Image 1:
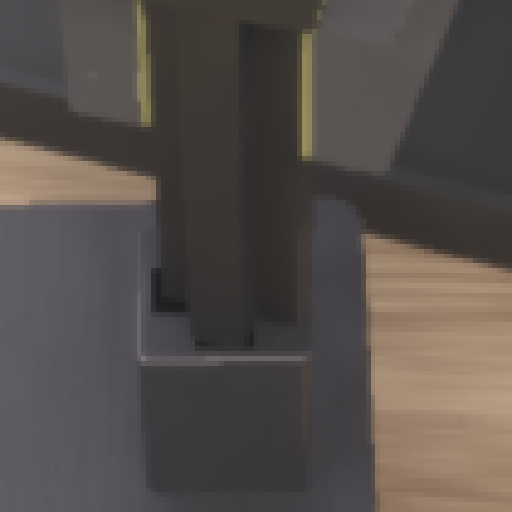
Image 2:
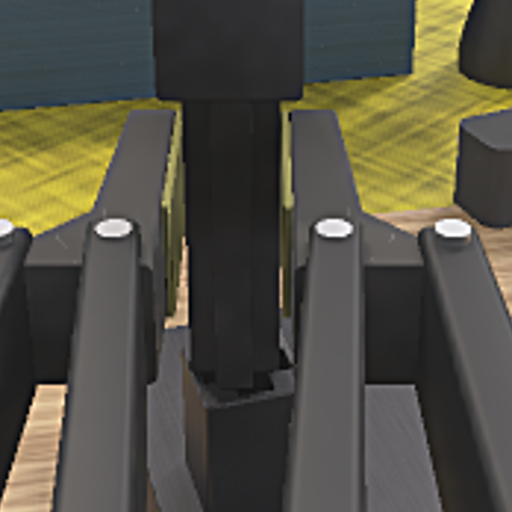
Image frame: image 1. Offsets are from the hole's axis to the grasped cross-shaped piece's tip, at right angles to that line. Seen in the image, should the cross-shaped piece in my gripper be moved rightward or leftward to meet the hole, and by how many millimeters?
Leftward, 1.4 mm
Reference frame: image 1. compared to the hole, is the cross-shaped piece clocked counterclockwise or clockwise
clockwise
